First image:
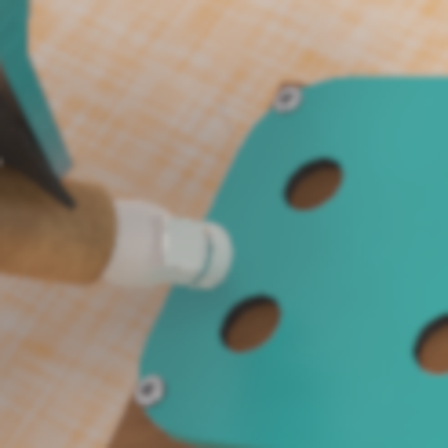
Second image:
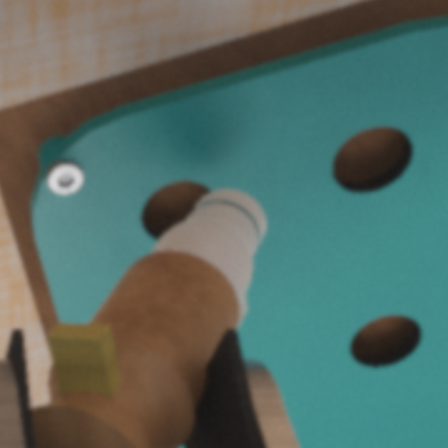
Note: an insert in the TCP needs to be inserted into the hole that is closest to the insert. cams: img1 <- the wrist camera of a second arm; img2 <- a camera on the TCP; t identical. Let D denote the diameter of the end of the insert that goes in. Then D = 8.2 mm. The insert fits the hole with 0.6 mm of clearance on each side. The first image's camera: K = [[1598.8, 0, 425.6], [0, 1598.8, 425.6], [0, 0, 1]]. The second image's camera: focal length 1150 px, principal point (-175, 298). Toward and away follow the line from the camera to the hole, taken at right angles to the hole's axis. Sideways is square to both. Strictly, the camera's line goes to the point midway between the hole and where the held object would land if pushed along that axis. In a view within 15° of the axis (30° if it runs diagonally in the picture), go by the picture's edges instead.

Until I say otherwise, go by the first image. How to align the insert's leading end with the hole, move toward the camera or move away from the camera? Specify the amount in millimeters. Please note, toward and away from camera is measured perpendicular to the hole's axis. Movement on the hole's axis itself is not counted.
Toward, 5 mm

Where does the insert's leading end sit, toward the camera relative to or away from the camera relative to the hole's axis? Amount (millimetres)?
Away, 5 mm

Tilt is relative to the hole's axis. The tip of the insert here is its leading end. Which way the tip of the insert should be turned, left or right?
It should be turned to the left.

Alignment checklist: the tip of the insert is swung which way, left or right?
right

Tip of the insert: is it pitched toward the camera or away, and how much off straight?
Away, 5.9°

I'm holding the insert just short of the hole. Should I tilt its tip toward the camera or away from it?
Toward the camera.
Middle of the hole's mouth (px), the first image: (250, 323)
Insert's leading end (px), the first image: (211, 256)
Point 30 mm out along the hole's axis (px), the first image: (129, 181)
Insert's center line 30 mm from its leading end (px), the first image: (11, 222)
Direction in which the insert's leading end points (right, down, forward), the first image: [0.67, 0.05, 0.74]
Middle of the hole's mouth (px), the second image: (179, 212)
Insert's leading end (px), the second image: (230, 219)
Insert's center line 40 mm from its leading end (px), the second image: (109, 414)
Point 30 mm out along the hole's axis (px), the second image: (246, 374)
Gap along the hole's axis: 8 mm
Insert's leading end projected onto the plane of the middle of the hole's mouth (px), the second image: (211, 180)
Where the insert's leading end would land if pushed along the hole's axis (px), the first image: (242, 293)
